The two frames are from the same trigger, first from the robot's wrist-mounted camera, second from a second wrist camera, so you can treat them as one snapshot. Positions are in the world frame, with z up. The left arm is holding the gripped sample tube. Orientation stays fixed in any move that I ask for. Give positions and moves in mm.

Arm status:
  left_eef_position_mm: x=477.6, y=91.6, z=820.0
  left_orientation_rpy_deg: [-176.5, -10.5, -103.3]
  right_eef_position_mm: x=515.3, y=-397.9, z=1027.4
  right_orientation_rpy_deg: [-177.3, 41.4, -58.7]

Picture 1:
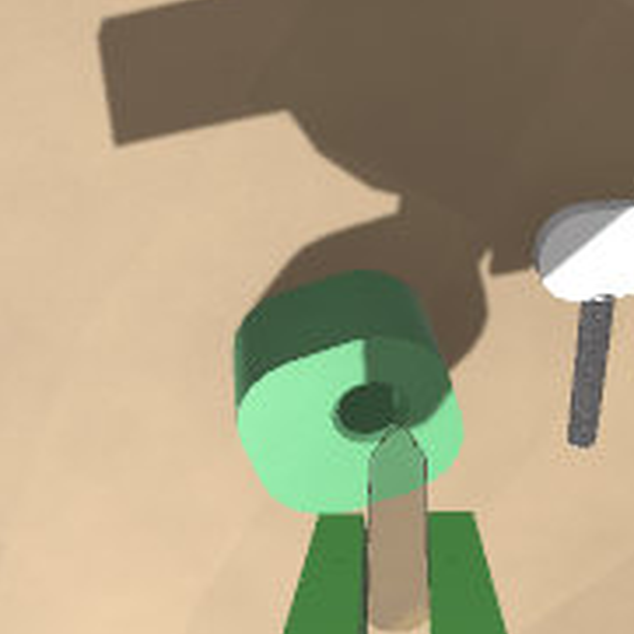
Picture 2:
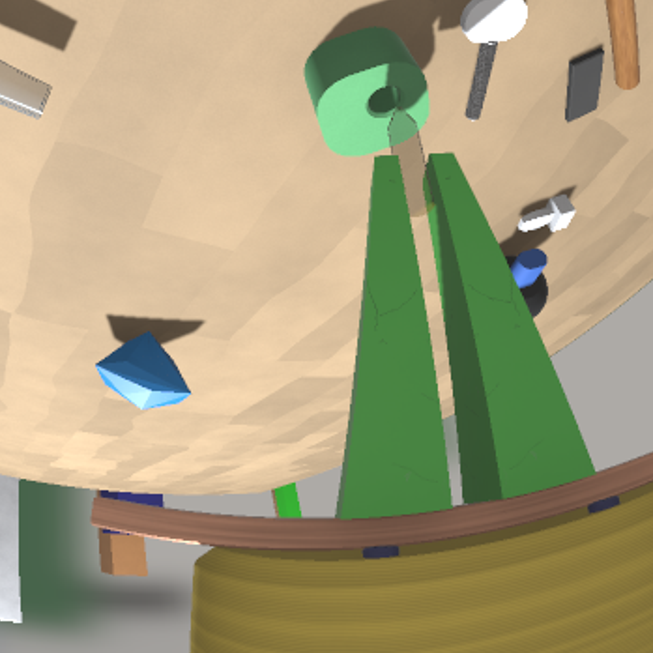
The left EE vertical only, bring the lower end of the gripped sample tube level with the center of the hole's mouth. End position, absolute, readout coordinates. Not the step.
x=477.6, y=91.6, z=819.7
